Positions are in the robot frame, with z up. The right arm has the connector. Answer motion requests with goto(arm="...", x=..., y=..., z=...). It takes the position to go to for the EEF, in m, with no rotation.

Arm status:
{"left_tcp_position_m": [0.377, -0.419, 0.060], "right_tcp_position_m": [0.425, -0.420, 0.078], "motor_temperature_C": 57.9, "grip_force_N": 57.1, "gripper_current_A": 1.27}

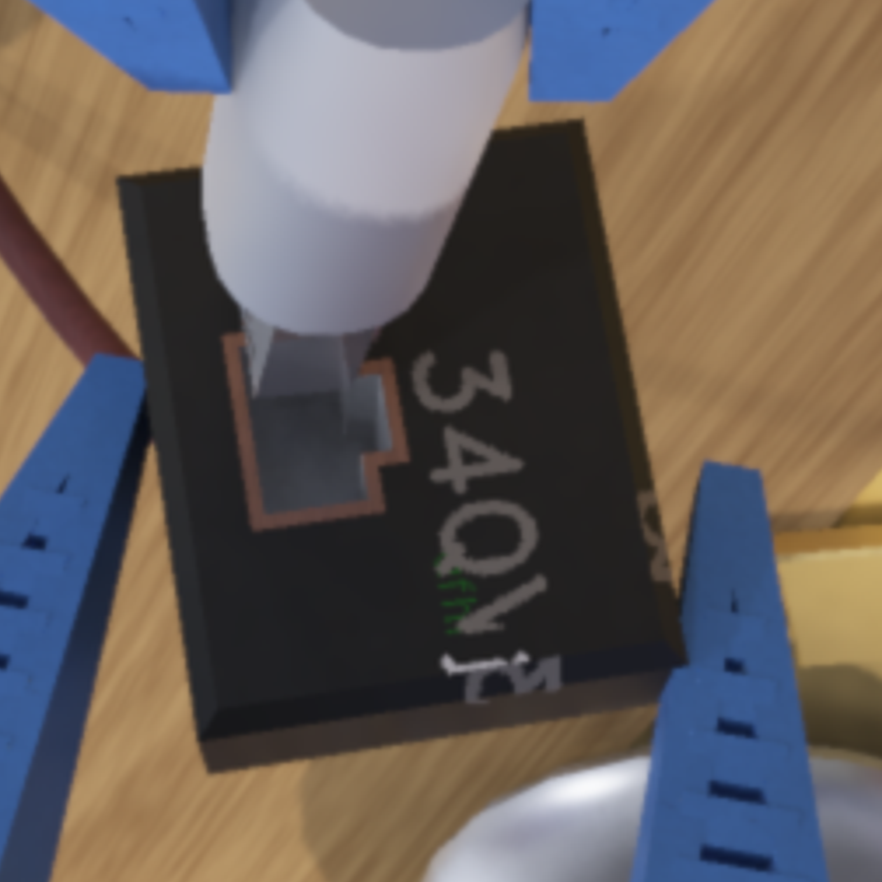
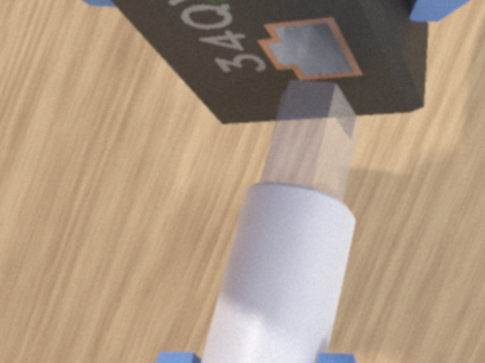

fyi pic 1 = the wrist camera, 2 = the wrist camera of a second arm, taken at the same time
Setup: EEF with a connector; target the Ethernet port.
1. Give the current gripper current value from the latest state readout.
1.27 A
